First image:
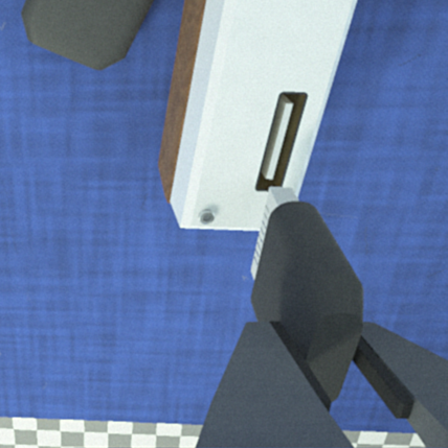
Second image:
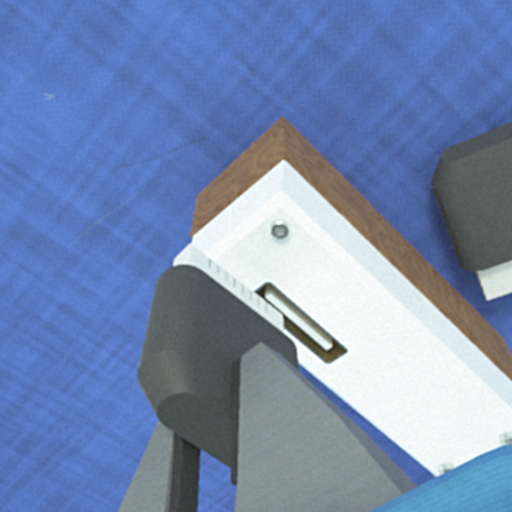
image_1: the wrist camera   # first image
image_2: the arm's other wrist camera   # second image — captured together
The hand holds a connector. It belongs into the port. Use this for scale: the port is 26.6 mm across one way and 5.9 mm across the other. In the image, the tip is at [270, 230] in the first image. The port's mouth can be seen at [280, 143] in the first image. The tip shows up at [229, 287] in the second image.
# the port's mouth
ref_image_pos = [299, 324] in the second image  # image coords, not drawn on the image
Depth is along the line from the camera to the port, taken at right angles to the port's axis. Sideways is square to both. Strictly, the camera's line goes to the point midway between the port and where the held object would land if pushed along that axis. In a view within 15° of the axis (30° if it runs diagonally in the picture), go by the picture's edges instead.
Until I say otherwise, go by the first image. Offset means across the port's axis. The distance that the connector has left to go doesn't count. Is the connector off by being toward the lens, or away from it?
Away from the lens, 16.1 mm.
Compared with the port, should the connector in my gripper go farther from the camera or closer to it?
It should go closer to the camera.
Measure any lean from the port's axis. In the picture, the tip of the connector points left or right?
right
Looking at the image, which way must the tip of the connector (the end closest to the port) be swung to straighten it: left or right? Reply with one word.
left
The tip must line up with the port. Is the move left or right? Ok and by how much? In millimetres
14.0 mm right
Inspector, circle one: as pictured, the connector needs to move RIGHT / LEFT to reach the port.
Right
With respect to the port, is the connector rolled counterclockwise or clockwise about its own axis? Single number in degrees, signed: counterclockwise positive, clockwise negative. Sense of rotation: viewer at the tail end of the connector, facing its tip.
2
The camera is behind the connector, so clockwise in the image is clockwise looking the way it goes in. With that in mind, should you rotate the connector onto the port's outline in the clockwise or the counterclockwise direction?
Rotate it in the clockwise direction.
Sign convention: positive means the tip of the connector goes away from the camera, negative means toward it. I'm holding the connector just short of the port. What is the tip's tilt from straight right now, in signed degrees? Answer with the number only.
4
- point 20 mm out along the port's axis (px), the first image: [313, 184]
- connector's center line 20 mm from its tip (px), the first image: [292, 280]
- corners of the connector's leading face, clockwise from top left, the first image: [269, 186], [292, 187], [271, 272], [250, 271]
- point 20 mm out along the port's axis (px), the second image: [297, 386]
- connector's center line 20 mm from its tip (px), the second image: [227, 345]
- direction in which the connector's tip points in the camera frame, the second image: [0.01, -0.55, 0.83]
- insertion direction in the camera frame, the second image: [0.09, -0.61, 0.79]
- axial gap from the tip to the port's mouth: 7.2 mm
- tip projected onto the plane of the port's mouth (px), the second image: [233, 268]
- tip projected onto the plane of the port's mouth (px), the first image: [261, 215]
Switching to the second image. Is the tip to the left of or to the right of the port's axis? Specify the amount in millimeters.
15.9 mm left
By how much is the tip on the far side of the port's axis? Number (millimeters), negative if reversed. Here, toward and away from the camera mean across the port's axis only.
-14.2
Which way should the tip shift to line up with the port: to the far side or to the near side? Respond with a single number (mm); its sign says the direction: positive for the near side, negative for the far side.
-14.2
